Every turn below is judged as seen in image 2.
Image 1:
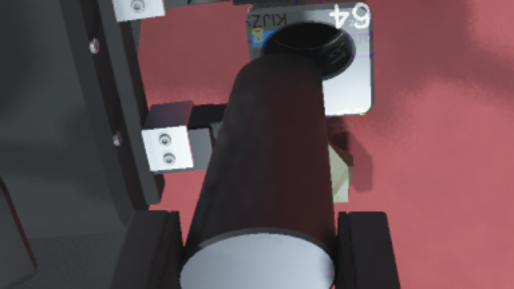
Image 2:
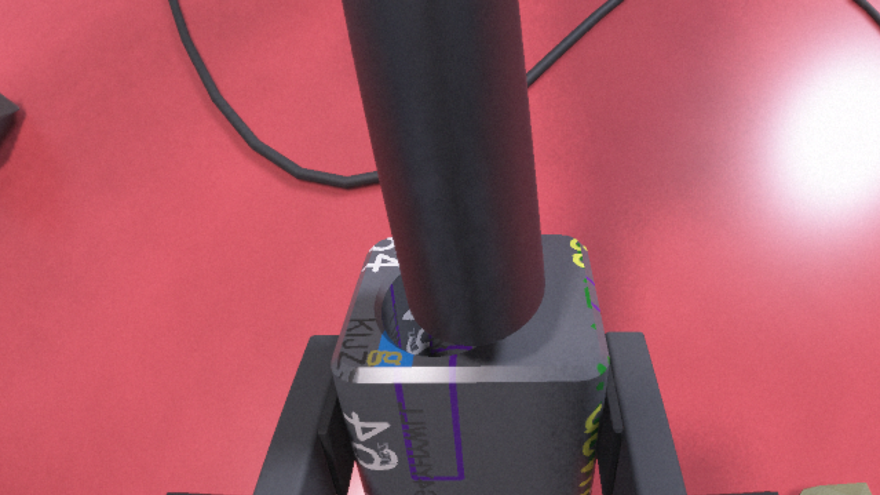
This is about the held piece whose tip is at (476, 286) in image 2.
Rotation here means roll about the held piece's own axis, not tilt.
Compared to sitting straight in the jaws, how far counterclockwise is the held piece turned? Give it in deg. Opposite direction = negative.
+10
